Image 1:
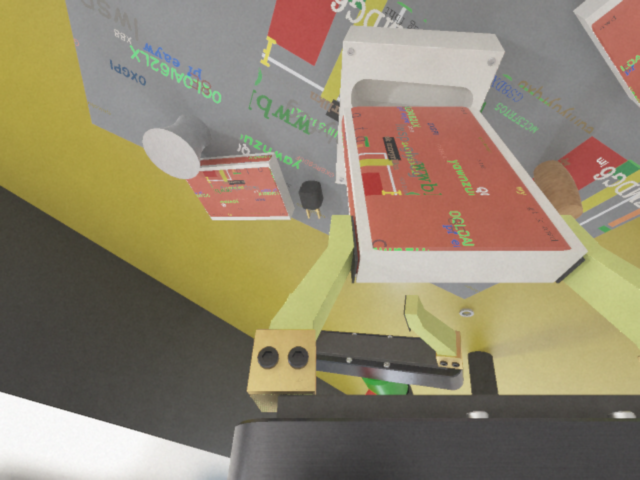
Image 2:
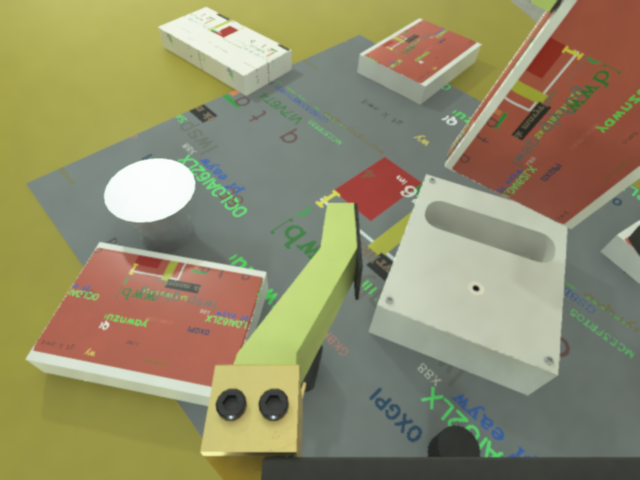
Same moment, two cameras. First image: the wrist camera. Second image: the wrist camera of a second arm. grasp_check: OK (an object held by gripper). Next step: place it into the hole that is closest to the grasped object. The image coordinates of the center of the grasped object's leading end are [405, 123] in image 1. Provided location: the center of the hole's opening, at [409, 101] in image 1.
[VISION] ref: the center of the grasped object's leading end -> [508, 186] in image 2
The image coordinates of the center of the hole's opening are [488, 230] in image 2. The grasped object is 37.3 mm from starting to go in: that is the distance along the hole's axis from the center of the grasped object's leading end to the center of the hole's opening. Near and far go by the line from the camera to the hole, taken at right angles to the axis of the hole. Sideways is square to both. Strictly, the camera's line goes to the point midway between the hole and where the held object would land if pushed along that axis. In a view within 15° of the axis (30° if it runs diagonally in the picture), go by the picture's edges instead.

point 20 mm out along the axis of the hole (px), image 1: [408, 114]
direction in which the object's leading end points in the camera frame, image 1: [0.00, -0.76, 0.65]
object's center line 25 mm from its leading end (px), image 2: [537, 156]
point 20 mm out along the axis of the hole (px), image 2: [500, 210]
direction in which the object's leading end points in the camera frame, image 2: [-0.24, 0.53, 0.81]
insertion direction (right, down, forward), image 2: [-0.04, 0.60, 0.80]
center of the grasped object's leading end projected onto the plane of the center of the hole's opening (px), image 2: [485, 226]
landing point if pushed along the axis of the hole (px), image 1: [406, 97]
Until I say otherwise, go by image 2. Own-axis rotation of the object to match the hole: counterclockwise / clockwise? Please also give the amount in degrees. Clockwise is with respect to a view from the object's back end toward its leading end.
0 deg
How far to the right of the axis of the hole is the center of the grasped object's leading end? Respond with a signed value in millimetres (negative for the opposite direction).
-2.9
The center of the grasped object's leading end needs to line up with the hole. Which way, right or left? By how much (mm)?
2.9 mm right
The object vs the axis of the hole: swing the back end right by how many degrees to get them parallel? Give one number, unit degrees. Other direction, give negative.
-12
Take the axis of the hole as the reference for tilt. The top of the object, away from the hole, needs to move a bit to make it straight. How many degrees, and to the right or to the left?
12° to the left
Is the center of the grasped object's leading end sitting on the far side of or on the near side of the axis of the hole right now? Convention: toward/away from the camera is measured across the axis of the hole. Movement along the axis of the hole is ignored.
far side
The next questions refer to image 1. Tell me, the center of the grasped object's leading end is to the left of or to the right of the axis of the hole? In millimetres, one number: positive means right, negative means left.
-1.9
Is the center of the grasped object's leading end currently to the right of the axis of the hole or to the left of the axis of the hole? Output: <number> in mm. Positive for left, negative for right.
1.9
